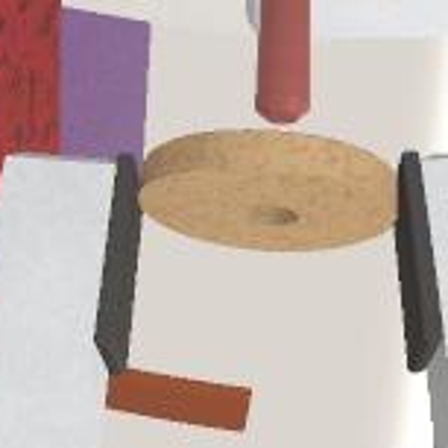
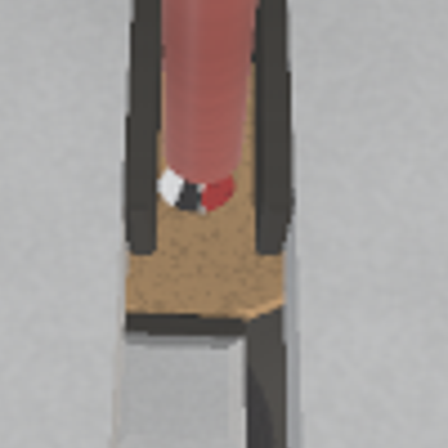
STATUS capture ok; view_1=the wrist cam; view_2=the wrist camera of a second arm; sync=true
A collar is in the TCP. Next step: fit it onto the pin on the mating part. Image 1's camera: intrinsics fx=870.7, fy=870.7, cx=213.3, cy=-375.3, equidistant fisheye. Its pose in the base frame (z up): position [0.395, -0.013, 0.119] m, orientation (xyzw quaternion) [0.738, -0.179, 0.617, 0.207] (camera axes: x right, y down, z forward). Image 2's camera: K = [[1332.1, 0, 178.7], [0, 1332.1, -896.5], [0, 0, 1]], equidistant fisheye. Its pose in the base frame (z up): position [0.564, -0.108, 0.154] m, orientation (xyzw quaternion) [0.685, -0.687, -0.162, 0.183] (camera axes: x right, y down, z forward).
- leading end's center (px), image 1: (269,179)
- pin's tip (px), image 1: (282,118)
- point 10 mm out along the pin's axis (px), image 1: (279,193)
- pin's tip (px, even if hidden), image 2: (202,156)
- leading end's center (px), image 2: (197,178)
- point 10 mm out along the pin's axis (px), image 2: (201,194)
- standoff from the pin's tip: 8 mm
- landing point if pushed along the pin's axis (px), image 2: (198,145)
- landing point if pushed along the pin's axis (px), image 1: (272,116)
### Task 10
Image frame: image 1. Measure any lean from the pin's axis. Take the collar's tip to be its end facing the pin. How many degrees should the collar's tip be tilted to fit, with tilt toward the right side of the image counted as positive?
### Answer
-3°
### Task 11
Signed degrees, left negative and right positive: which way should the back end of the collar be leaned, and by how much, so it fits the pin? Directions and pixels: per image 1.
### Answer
+3°
